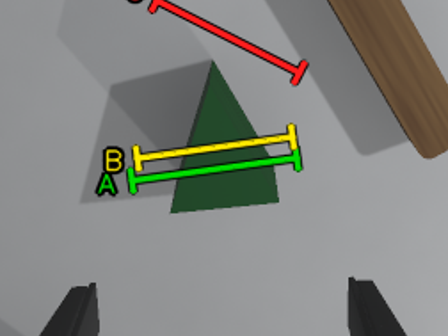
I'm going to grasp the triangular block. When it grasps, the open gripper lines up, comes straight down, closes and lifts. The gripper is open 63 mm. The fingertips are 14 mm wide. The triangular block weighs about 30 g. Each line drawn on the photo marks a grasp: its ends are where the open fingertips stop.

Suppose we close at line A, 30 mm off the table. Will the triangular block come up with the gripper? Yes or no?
Yes
